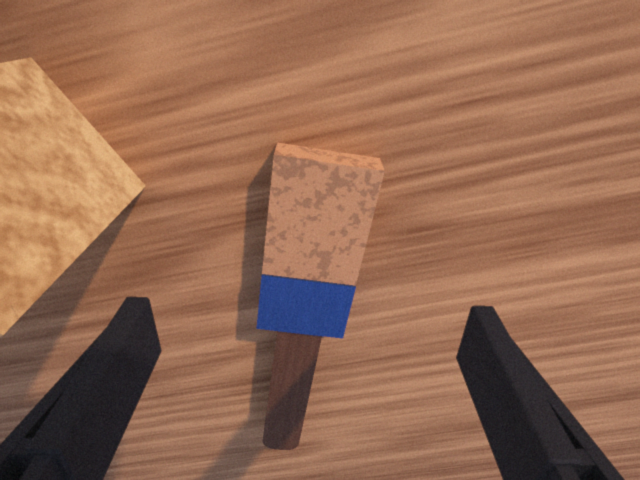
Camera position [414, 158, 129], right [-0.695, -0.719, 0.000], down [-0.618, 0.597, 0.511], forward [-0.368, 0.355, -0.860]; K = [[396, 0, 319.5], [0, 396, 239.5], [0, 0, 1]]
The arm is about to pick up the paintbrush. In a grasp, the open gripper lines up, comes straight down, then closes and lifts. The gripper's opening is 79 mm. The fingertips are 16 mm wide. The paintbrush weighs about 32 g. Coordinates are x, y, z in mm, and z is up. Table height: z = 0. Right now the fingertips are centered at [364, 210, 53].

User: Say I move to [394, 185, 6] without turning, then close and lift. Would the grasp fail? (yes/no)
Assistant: yes

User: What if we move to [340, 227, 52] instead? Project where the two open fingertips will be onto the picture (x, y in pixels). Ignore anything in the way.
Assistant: [193, 397] and [459, 403]
